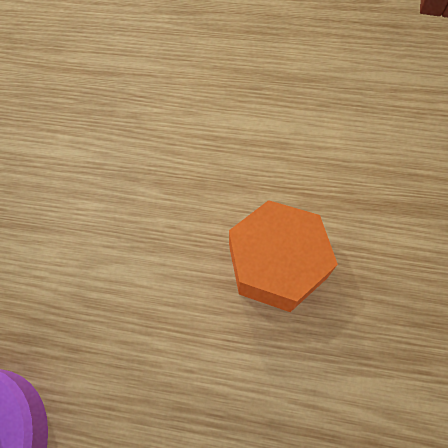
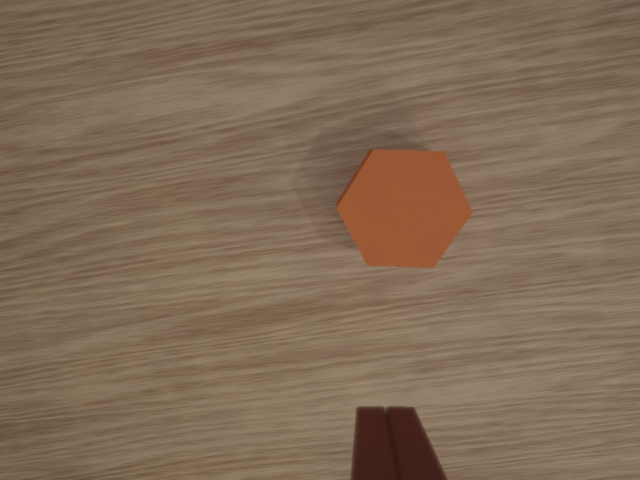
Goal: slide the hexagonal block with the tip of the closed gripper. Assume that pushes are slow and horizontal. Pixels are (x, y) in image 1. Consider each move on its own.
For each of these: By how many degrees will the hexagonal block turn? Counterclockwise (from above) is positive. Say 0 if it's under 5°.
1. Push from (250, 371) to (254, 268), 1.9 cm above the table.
-10
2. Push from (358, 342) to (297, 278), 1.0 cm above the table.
0
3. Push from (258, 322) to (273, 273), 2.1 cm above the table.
0
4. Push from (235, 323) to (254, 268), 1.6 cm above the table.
-7
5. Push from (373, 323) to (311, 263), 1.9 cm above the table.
10
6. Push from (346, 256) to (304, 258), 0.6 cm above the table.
0
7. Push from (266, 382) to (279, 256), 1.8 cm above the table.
0
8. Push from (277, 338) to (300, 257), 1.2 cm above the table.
22
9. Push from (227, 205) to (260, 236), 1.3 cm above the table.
0
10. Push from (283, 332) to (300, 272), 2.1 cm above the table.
16
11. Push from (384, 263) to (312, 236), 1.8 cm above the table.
15
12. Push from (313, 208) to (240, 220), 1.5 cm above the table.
24
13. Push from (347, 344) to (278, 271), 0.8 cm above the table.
-16
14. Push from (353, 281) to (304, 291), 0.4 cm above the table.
-23
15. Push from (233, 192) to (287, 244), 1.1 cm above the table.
-26
